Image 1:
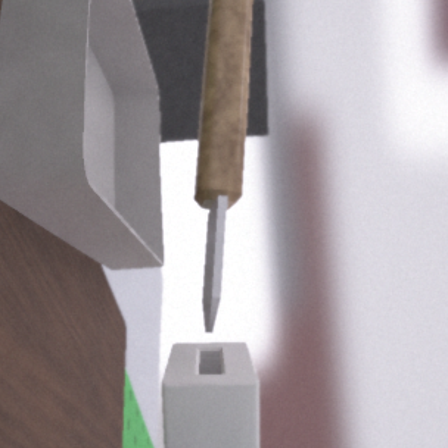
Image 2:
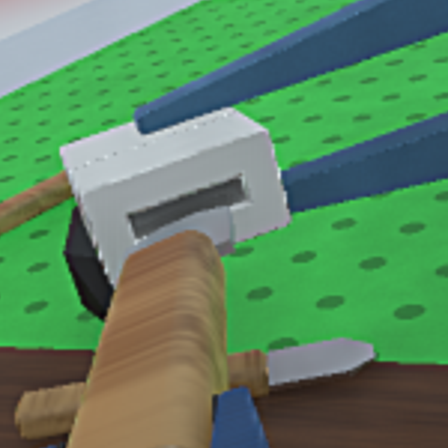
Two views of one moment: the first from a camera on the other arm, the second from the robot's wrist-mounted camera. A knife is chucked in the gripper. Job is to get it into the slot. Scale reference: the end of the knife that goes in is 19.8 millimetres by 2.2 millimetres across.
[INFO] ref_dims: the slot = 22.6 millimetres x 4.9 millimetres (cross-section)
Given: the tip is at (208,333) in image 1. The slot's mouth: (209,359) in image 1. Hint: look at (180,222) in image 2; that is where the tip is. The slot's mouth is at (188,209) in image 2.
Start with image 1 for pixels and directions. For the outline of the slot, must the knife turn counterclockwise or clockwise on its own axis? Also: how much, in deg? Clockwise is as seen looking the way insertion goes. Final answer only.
7.1° clockwise
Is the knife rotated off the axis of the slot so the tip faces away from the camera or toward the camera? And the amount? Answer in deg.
12.3° toward
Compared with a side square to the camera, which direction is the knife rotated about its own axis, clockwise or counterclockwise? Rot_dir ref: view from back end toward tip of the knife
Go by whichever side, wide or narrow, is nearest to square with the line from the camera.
counterclockwise
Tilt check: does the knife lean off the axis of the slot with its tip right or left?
left
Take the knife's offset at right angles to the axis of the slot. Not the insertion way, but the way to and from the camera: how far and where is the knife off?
2.9 mm too far from the camera
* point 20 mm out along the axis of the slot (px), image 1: (208,273)
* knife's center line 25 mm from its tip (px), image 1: (215,229)
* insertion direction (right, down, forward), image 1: [0.02, 1.00, 0.02]
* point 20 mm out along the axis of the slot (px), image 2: (212,237)
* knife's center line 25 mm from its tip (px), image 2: (175,260)
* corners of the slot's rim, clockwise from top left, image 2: (128,217), (241,177), (248,201), (136,241)
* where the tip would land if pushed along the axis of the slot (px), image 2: (174,215)
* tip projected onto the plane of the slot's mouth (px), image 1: (209,356)
